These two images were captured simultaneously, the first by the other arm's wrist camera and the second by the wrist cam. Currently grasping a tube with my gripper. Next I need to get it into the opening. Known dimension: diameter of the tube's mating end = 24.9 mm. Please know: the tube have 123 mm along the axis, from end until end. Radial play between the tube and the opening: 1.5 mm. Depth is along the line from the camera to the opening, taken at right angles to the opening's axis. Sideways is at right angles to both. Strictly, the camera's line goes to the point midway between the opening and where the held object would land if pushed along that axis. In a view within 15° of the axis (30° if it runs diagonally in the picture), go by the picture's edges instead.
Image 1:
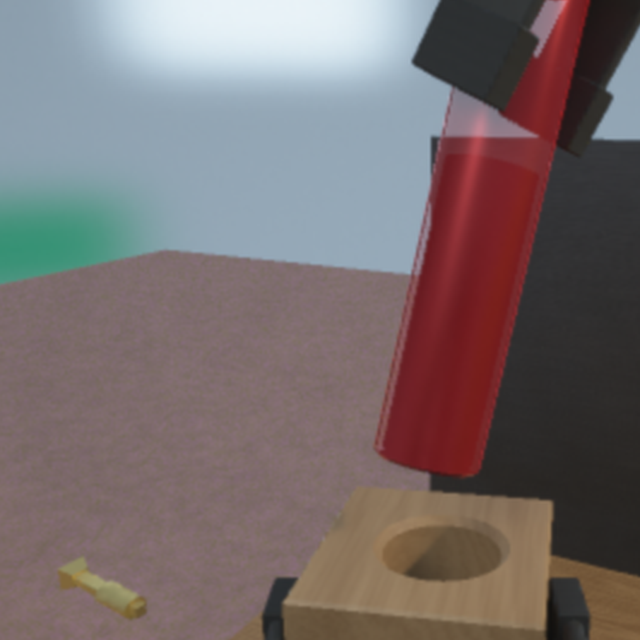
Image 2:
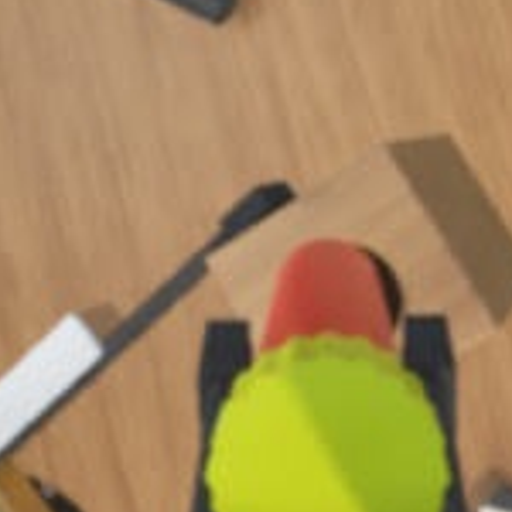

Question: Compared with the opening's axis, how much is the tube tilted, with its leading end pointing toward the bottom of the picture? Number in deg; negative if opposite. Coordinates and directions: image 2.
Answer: -10

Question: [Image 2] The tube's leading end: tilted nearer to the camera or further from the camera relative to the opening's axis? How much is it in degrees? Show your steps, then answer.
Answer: Leading end at (327, 290)
50 mm back along its center line: (327, 340)
If it were straight, that would be at (254, 330)
The difference has a component of 55.6 px nearer to the camera
At about 4.85 px/mm, that's 55.6 / 4.85 = 11.5 mm
Its tail end leans asin(11.5 / 50) = 13° that way, so its leading end points further from the camera
So: further, 13 deg

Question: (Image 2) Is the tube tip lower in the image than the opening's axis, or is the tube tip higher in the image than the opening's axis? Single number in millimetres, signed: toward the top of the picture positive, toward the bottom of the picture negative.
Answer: 4.5
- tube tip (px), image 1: (425, 462)
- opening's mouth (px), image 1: (441, 545)
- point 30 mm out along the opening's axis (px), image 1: (442, 424)
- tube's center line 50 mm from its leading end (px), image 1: (473, 247)
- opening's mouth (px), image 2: (347, 300)
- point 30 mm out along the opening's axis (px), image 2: (312, 322)
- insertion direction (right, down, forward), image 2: [0.27, 0.06, 0.96]
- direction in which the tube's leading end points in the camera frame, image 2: [-0.01, 0.03, 1.00]
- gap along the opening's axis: 19.2 mm
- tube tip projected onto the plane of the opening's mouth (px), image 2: (349, 278)
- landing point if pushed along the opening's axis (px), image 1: (425, 536)
